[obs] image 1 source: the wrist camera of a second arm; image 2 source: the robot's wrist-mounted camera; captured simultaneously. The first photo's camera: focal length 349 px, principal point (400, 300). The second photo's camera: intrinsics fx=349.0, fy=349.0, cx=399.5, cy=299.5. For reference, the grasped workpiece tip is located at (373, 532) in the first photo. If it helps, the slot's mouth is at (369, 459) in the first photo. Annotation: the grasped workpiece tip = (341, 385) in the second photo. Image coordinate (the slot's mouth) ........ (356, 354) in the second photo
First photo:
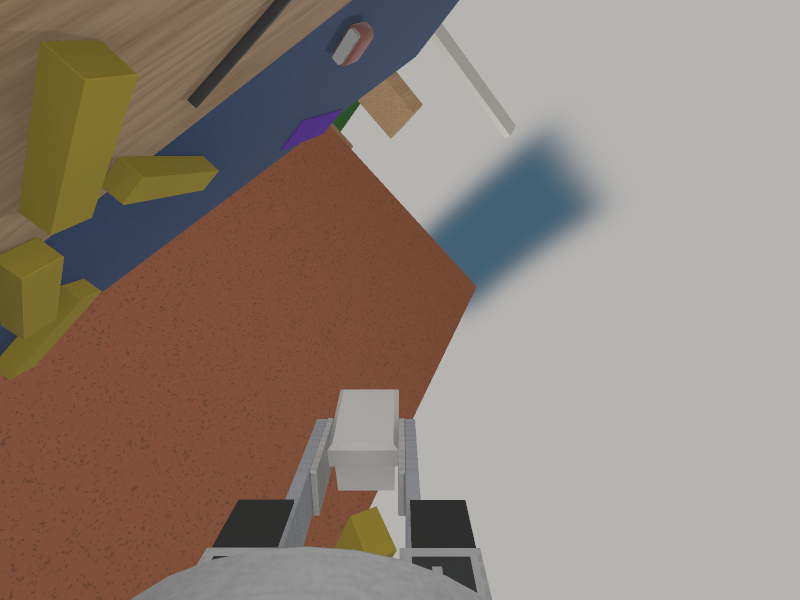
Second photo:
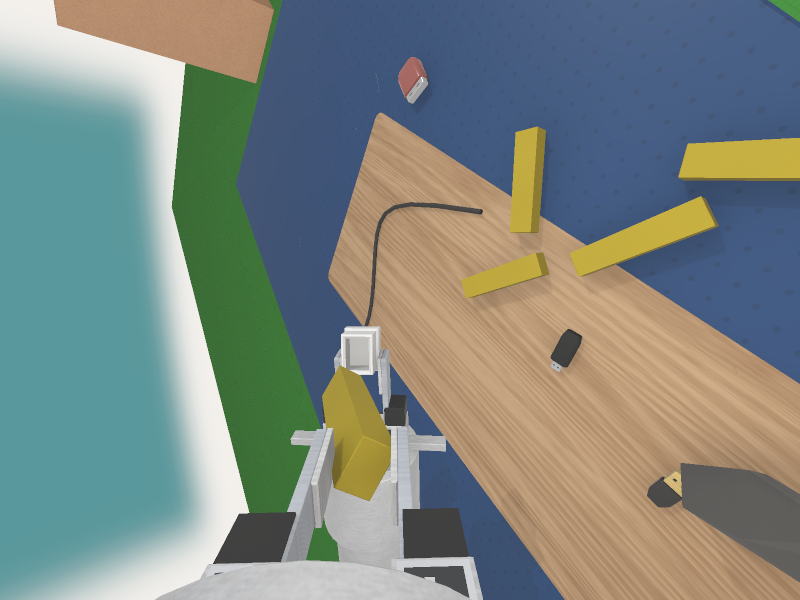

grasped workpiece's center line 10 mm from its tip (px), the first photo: (365, 546)
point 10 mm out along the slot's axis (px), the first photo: (370, 477)
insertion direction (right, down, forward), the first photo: [0.00, -0.89, -0.46]
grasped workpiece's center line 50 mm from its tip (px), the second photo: (354, 428)
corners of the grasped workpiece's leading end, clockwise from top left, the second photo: (339, 364), (360, 375), (343, 405), (322, 395)
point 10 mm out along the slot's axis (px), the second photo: (352, 358)
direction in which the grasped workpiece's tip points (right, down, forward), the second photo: [-0.26, -0.10, 0.96]
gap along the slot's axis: 31.9 mm
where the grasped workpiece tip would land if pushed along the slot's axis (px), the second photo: (355, 368)
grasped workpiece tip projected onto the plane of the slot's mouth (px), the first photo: (370, 480)
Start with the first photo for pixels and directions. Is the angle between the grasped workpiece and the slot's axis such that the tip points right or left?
right
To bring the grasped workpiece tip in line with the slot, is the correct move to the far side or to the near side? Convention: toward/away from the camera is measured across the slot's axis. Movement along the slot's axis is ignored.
far side
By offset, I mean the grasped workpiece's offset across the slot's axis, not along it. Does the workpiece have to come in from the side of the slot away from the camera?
No
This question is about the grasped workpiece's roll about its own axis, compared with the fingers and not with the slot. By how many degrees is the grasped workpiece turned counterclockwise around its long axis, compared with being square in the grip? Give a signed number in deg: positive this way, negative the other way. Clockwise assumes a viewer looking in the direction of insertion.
-31.6
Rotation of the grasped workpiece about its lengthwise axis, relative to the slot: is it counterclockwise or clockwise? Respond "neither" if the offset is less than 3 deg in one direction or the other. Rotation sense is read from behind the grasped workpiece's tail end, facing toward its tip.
clockwise
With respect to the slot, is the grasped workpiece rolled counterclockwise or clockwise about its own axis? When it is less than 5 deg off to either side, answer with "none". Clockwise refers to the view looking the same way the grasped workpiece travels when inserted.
clockwise
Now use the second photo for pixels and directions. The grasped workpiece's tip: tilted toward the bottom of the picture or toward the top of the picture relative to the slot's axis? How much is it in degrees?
up, 1.2 deg
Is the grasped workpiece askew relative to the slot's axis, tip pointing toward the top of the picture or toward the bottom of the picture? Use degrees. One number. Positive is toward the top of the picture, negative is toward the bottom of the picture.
1.2
